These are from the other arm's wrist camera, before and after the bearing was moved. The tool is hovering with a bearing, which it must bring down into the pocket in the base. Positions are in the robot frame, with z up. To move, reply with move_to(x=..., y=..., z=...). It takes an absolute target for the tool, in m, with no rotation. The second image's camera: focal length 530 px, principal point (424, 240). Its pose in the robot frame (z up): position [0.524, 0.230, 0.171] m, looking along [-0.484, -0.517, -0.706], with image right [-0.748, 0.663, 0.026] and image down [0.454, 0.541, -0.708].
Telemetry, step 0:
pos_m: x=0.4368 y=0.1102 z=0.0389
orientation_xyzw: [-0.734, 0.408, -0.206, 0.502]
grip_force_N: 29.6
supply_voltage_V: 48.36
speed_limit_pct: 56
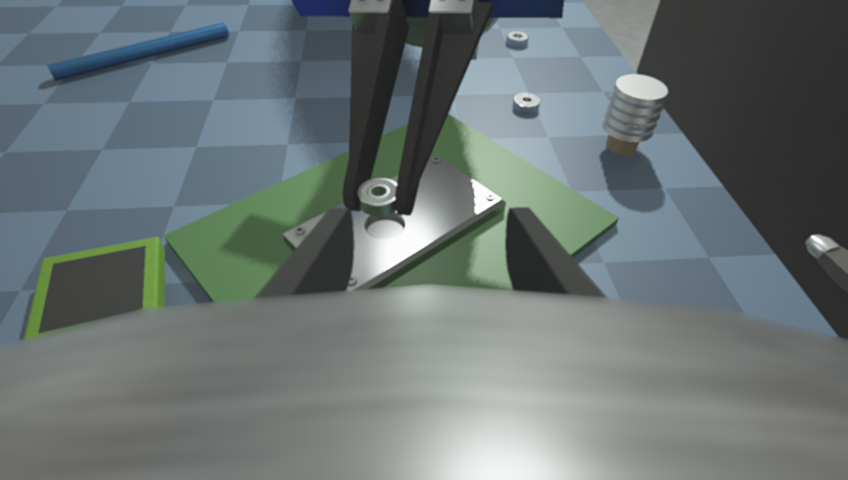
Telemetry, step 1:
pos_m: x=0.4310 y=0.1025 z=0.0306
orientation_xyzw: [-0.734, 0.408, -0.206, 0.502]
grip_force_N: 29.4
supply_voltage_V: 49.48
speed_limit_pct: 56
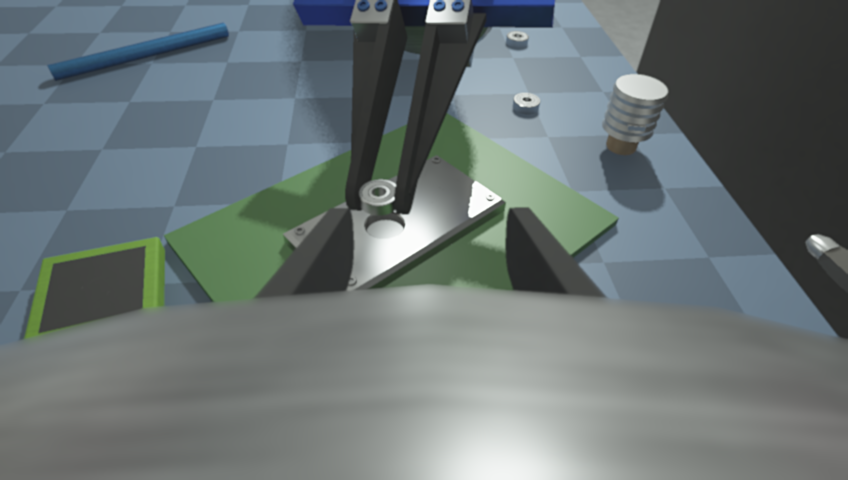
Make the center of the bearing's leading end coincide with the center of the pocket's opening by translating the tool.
move_to(x=0.4259, y=0.0986, z=0.0123)

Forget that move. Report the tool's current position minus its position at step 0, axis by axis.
x=-0.0058 y=-0.0077 z=-0.0083

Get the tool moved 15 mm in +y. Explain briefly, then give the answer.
Now at x=0.4310 y=0.1025 z=0.0306
Move by x=0.0000 y=0.0150 z=0.0000
x: 0.4310 + 0.0000 = 0.4310
y: 0.1025 + 0.0150 = 0.1175
z: 0.0306 + 0.0000 = 0.0306
Answer: move_to(x=0.4310, y=0.1175, z=0.0306)
